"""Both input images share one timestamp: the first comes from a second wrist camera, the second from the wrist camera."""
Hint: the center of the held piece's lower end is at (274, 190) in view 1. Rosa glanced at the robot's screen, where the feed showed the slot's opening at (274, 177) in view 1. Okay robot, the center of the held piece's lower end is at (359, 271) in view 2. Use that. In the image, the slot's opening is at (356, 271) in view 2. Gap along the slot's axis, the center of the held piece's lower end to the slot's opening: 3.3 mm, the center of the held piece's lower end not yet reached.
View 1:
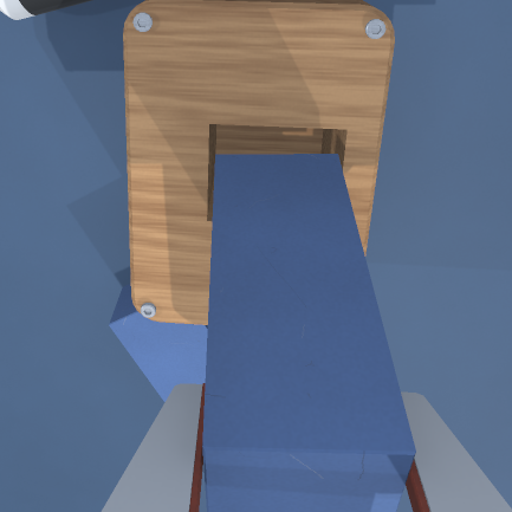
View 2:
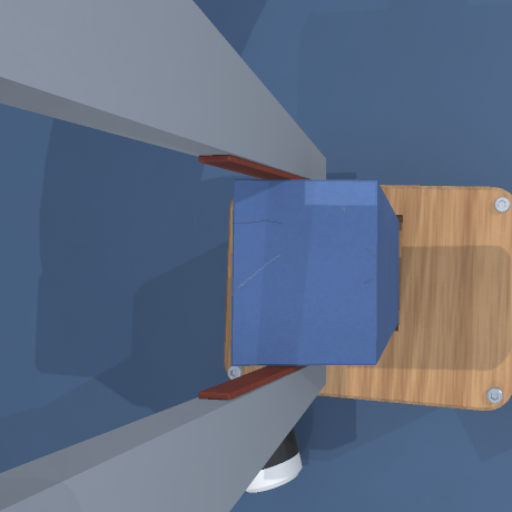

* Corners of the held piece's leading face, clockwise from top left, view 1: (215, 153), (337, 152), (329, 224), (217, 223)
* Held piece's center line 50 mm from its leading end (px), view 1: (289, 347)
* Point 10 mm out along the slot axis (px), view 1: (275, 192)
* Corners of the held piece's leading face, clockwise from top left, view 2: (321, 220), (399, 221), (398, 322), (320, 322)
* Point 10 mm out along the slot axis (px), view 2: (344, 272)
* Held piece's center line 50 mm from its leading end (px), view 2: (332, 271)
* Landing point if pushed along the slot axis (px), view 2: (363, 271)
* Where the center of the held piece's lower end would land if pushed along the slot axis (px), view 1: (274, 185)

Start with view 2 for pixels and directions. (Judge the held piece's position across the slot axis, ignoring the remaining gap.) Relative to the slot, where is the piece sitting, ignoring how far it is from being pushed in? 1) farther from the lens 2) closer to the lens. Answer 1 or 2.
2

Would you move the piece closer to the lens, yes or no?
No

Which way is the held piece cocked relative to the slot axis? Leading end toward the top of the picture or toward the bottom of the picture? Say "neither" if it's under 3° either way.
neither

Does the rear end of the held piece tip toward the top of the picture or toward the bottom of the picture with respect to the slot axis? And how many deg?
0°

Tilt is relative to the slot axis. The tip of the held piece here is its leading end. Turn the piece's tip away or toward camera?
toward

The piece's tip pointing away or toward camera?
away

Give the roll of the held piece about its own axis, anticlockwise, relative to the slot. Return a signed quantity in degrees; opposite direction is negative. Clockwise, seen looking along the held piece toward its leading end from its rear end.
2

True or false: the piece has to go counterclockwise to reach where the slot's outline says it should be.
False.
